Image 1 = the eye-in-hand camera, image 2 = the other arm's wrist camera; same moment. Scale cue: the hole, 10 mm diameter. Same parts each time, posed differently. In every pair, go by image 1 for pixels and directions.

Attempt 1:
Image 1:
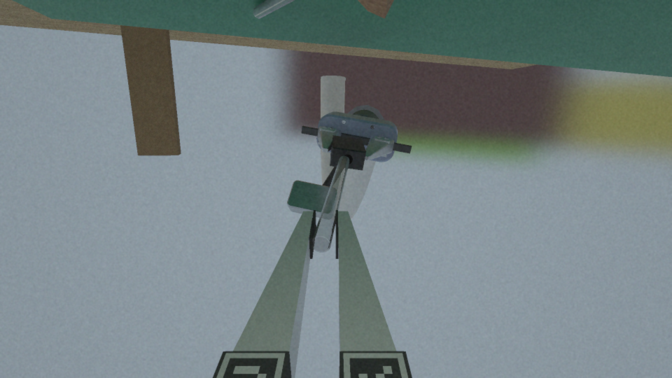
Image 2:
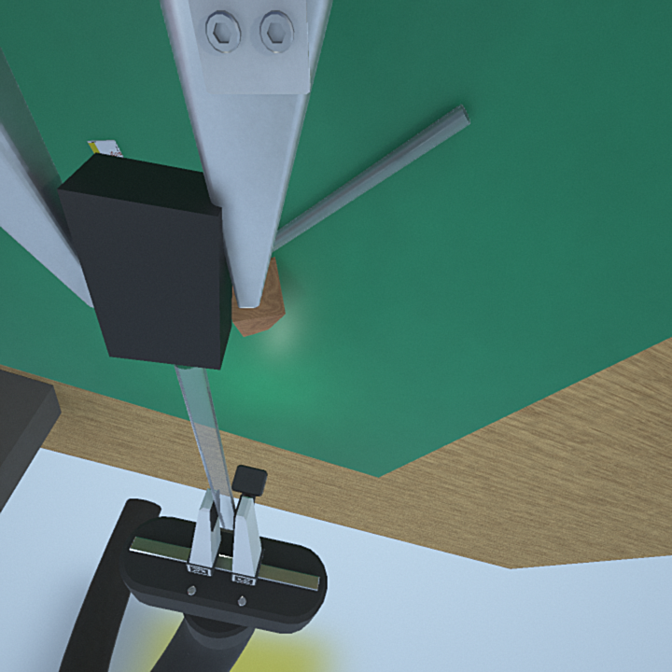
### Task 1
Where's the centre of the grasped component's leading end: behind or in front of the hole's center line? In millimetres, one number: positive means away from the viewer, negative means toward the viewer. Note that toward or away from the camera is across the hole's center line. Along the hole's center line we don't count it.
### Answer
-1.1
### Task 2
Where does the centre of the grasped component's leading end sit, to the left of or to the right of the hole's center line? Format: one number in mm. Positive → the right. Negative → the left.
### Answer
-2.8
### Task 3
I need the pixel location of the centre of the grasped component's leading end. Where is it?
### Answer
(344, 160)
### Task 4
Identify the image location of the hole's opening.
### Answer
(347, 159)

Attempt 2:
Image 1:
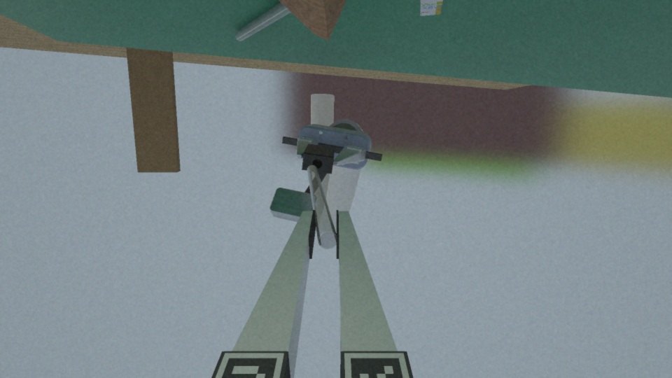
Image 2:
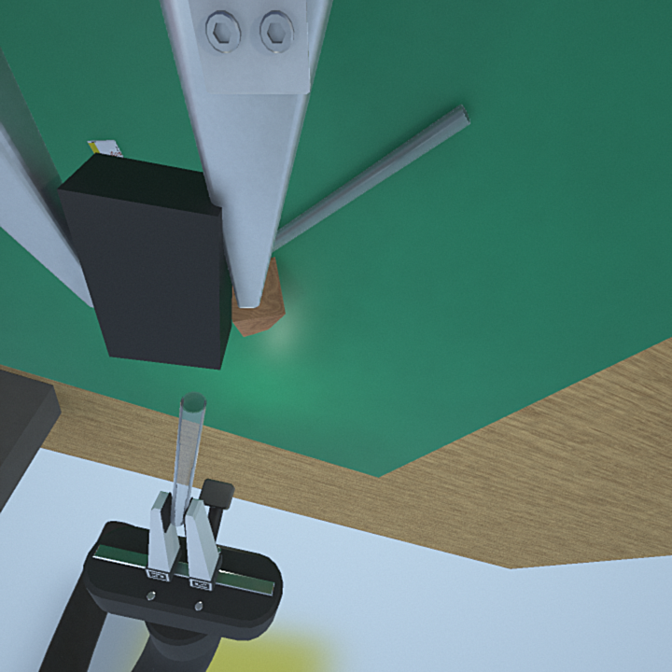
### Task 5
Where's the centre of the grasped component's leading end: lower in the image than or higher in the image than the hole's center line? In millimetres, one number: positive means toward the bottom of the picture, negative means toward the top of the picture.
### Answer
-2.5
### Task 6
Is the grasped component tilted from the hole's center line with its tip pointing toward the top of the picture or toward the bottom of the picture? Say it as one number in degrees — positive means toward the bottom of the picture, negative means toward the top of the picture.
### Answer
0.8
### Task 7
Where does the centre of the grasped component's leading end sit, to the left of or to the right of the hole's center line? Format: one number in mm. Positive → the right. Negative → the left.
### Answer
-2.5
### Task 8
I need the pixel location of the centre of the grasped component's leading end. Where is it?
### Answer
(312, 170)
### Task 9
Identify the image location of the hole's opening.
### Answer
(317, 163)

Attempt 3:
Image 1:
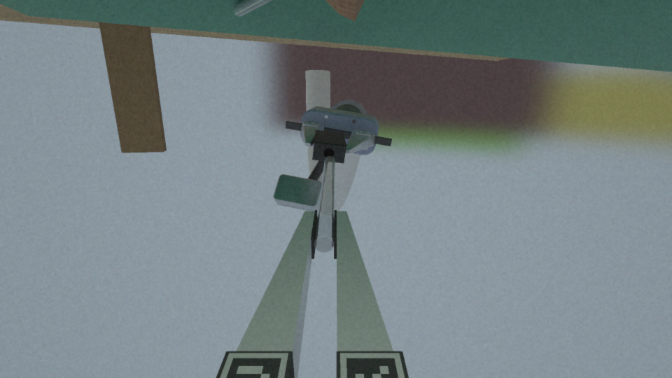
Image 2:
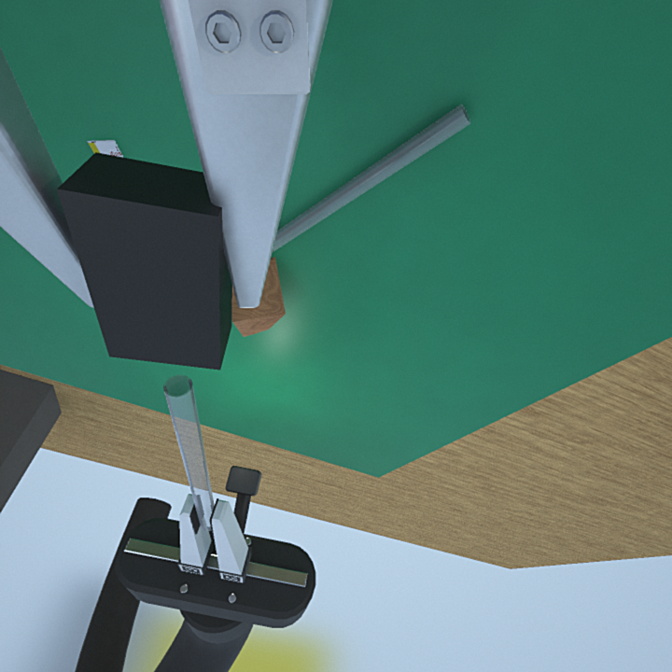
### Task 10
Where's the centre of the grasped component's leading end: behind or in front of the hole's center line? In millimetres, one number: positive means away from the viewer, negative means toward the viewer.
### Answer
1.4
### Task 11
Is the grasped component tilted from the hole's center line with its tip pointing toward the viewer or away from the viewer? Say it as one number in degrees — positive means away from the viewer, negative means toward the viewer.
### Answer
1.3
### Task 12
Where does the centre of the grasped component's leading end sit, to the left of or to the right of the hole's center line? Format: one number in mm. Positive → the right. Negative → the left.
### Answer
0.4
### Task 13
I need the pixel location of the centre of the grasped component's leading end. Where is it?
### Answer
(329, 161)
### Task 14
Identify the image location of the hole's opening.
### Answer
(328, 153)

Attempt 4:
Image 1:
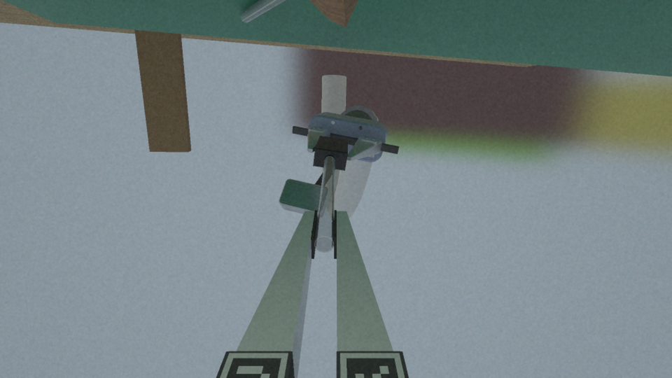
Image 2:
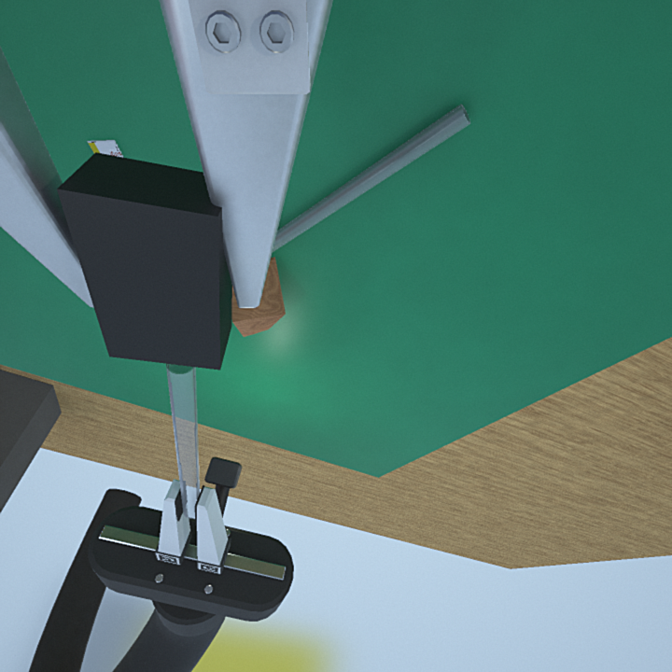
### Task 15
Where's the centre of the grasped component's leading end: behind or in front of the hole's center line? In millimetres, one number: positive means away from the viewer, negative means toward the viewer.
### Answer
-3.1
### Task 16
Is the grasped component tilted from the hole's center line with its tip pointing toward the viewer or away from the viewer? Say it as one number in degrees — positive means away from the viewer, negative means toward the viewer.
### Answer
0.8
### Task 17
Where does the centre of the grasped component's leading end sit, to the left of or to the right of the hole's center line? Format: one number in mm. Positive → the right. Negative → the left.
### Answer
0.3
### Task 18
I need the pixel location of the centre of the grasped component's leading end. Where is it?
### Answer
(329, 161)
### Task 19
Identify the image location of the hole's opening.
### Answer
(329, 159)

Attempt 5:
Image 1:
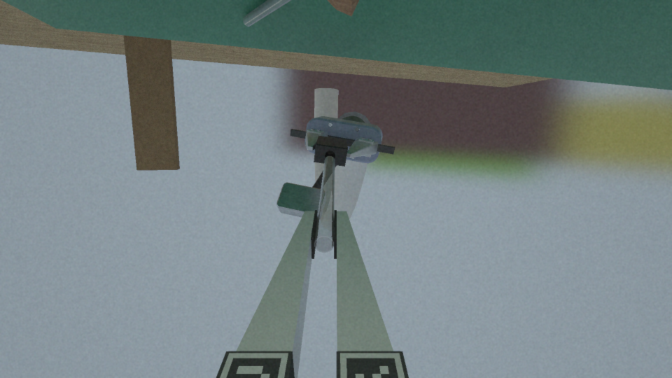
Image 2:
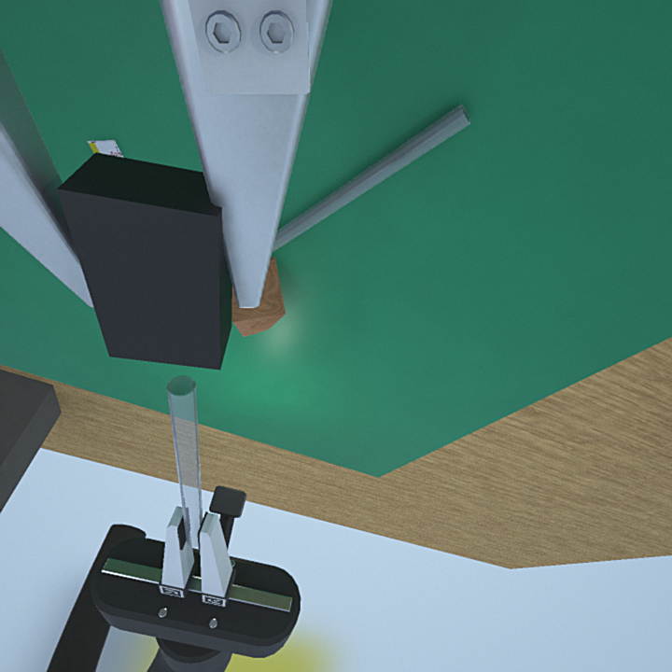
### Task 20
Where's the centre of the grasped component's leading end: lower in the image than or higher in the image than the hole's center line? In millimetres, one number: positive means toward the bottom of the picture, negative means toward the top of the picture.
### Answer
0.0
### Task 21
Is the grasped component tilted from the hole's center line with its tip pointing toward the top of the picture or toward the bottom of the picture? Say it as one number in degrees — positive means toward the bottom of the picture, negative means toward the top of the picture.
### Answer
-3.2
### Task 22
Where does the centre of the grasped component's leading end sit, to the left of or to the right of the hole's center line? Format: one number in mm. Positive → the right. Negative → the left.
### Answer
0.0
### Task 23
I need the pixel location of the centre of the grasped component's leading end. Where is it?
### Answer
(329, 161)
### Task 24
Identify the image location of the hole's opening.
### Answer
(330, 155)

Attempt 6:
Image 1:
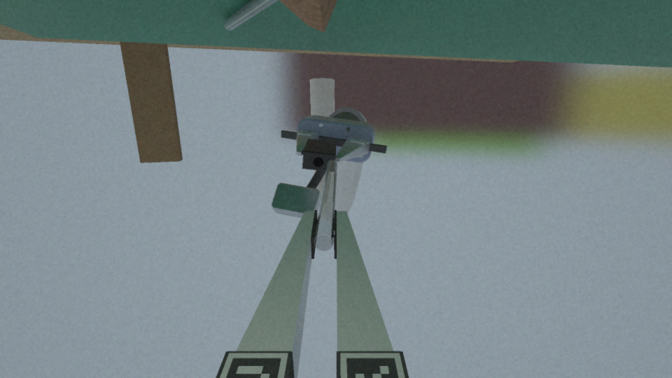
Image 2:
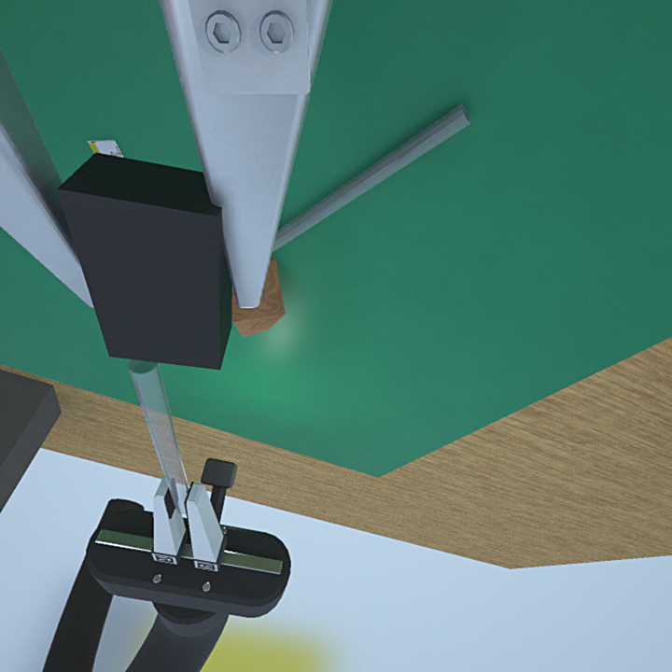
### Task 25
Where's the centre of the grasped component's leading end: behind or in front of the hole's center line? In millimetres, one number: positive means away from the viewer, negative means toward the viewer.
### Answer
-4.1
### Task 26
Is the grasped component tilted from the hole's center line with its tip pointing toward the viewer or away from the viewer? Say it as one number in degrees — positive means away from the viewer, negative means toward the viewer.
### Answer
1.7
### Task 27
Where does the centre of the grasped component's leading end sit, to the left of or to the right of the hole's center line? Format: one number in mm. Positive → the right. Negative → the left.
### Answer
13.1
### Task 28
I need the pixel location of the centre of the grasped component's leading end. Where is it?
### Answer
(332, 164)
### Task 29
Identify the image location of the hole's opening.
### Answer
(318, 162)
